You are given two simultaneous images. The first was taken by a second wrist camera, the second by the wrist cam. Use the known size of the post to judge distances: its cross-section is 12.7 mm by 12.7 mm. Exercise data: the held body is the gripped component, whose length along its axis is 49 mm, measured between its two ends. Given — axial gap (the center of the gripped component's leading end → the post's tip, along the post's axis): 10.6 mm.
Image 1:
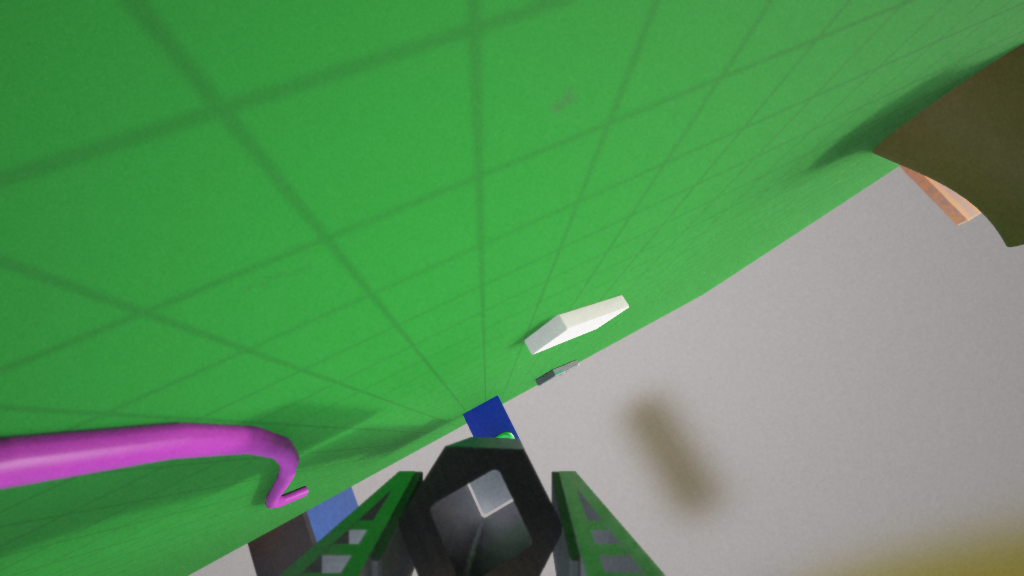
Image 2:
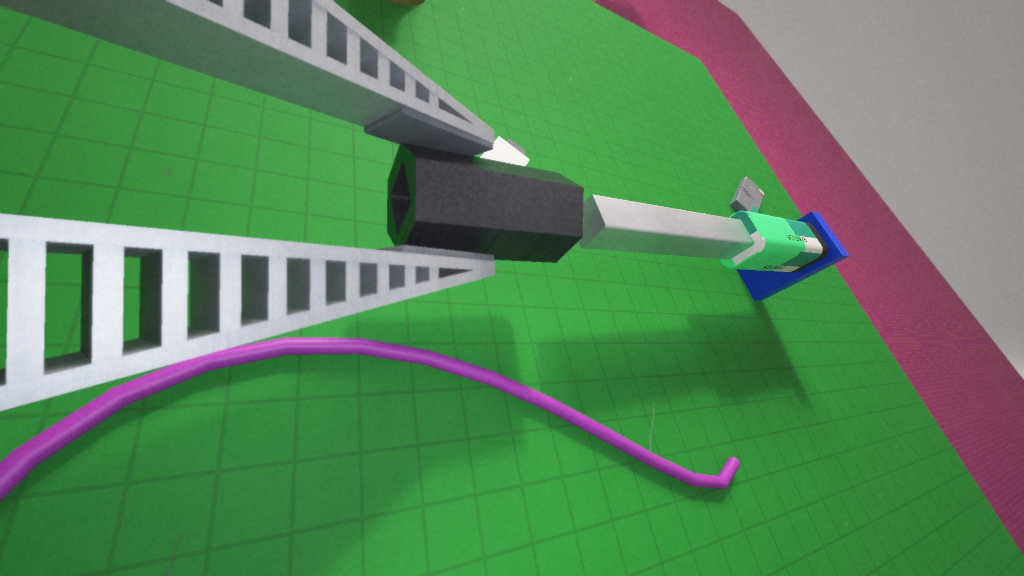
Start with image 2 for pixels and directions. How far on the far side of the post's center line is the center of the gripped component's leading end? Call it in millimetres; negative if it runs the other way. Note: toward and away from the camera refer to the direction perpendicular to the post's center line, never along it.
1
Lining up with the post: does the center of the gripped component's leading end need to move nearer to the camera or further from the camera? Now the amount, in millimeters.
nearer, 1 mm
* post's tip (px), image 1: (493, 483)
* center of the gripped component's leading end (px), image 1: (493, 483)
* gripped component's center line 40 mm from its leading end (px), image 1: (483, 514)
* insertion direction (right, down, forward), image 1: [0.00, 0.32, 0.95]
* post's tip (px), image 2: (586, 221)
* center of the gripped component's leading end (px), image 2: (557, 217)
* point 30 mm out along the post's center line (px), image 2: (505, 211)
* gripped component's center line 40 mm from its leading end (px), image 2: (433, 202)
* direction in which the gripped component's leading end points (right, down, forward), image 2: [0.85, 0.01, 0.52]
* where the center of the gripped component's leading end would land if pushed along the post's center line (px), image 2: (583, 221)
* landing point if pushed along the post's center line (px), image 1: (494, 478)
